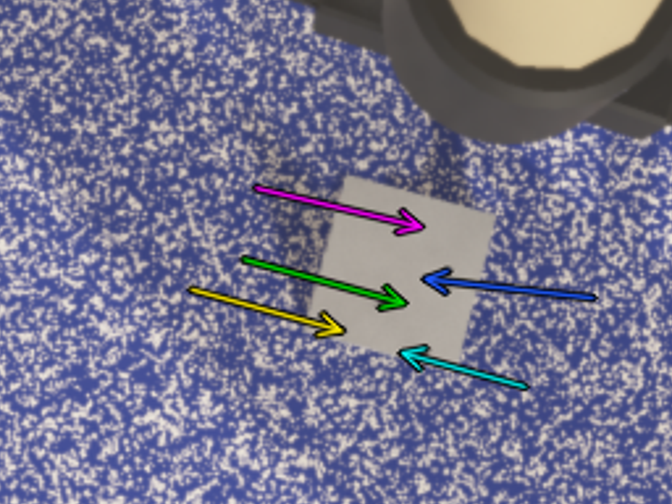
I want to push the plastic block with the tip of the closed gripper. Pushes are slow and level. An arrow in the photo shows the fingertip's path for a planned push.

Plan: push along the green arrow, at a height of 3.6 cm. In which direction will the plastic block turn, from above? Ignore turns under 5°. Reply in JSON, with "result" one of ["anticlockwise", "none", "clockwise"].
{"result": "anticlockwise"}
